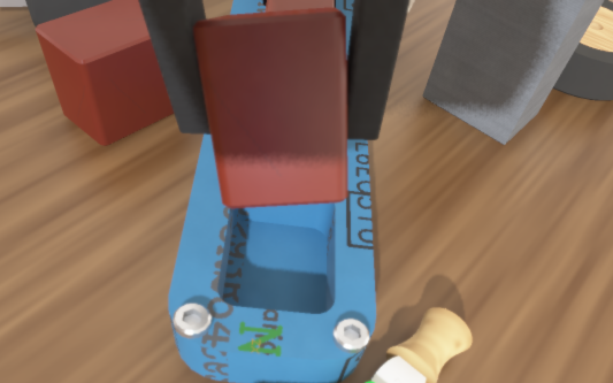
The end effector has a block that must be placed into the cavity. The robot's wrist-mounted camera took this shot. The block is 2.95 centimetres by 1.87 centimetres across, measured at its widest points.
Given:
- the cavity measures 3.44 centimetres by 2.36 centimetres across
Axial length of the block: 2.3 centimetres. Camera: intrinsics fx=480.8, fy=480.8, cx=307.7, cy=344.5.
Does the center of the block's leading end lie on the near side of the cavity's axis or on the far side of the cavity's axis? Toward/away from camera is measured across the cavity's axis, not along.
near side
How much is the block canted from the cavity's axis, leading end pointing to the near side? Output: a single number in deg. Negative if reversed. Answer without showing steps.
+24
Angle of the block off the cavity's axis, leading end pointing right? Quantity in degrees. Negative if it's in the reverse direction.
+12
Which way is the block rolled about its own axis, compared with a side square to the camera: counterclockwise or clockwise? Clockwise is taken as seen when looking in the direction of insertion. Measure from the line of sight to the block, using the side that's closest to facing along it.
clockwise
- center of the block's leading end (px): [288, 176]
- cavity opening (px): [280, 244]
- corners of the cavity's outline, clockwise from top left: [234, 181], [335, 194], [334, 316], [214, 304]
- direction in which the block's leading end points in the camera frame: [0.06, 0.81, 0.58]
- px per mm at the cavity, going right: 4.7
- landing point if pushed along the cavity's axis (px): [278, 260]
